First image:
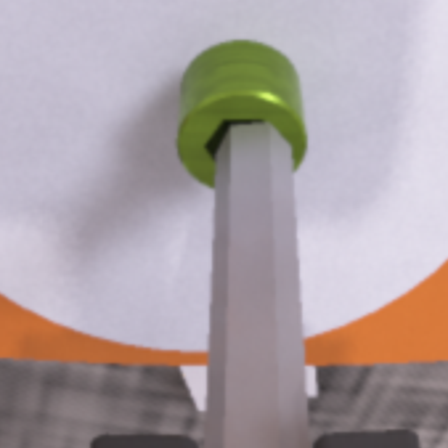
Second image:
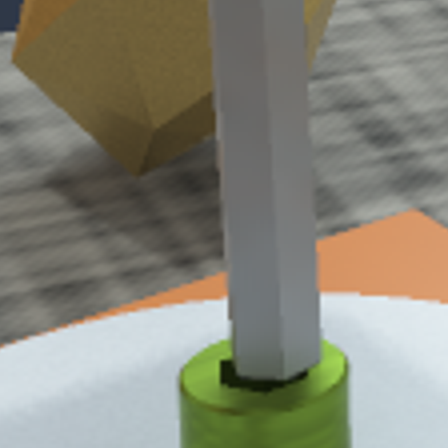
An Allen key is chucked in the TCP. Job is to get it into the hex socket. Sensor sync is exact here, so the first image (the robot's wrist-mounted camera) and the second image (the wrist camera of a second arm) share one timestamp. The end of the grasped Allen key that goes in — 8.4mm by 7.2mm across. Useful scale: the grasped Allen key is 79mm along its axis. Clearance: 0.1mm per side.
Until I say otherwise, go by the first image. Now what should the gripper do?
Turn the Allen key 8 deg clockwise, as seen from its tail end. Shift the Allen key 0.13 cm left. Then guide it straight in.
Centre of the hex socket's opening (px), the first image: x=242, y=146
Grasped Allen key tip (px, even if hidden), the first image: x=253, y=148
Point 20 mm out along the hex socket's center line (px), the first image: x=245, y=271
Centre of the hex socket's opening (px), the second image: x=264, y=369
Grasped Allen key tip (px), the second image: x=277, y=362
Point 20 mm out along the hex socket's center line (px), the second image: x=258, y=168
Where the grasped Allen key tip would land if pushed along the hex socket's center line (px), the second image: x=277, y=364
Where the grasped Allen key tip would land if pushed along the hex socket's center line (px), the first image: x=253, y=146
